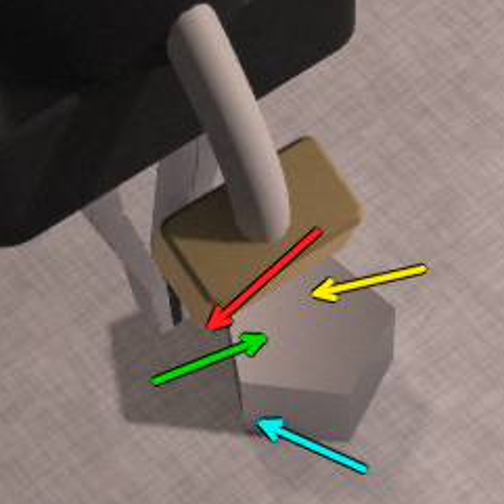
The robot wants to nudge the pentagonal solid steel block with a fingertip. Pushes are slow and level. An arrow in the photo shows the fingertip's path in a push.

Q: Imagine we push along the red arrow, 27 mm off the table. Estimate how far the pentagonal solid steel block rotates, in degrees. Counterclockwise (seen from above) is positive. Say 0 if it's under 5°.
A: 15
